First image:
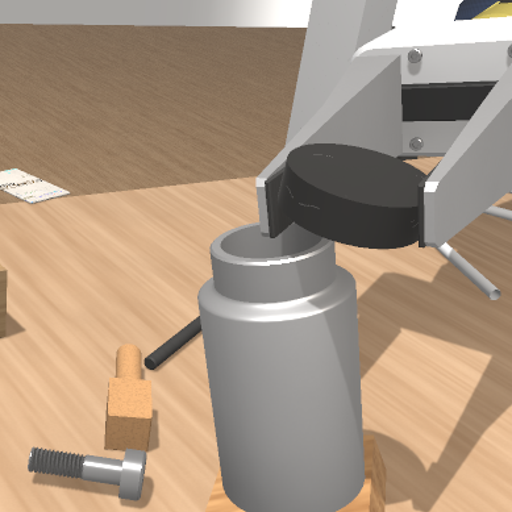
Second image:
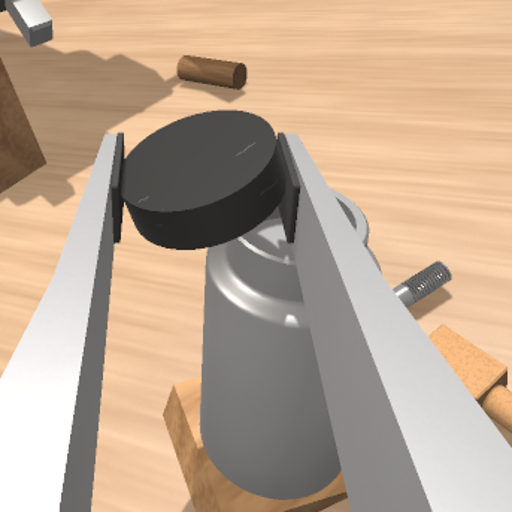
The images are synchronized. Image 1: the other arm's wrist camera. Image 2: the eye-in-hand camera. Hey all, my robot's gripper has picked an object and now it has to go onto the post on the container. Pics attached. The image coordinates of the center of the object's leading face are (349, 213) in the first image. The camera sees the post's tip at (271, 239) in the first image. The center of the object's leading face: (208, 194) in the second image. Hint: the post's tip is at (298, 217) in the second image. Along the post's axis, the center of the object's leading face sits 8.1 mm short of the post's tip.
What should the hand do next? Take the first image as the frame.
Tilt the object's rear end 17° left and 6° away from the camera, pivoting on its leading end. Move the object 21.3 mm left and 7.8 mm away from the camera. Then slide it straight on.
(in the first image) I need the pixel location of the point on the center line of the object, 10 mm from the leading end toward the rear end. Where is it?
(360, 178)
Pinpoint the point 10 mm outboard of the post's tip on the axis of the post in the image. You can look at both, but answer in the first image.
(268, 205)
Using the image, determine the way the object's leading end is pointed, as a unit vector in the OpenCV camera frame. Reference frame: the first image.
[-0.15, 0.83, 0.55]
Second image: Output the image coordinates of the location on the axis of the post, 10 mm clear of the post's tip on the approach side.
(301, 184)
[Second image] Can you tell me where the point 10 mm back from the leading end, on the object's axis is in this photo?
(196, 161)
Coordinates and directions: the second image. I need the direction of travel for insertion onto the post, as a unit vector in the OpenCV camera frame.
[0.00, 0.88, 0.48]
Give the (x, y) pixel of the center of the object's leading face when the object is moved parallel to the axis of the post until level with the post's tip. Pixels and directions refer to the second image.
(207, 221)
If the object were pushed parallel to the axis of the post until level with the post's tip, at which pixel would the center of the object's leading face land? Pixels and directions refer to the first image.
(350, 242)
